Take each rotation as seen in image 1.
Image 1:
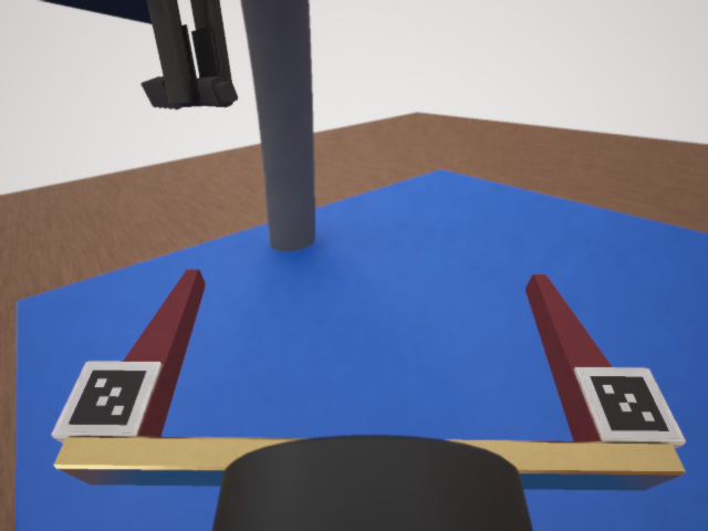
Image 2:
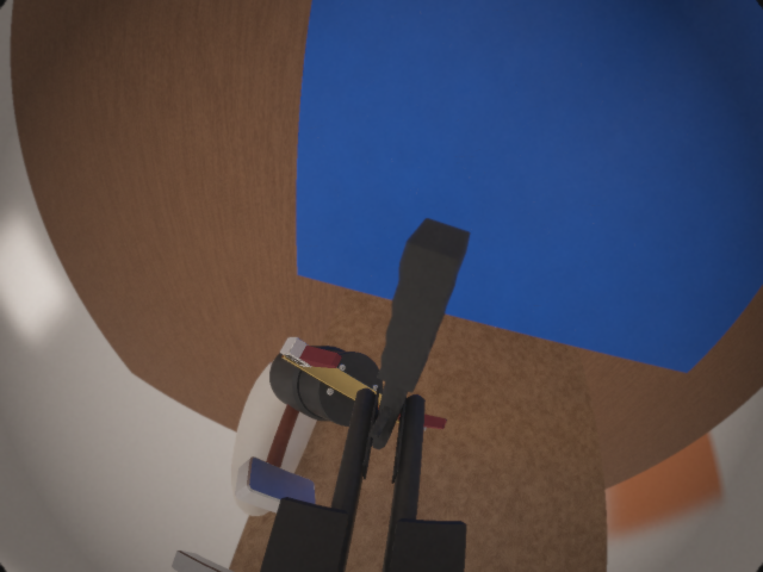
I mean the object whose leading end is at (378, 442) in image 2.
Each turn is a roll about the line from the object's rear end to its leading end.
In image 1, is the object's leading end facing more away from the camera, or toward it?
toward
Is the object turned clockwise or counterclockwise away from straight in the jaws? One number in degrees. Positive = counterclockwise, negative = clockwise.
17
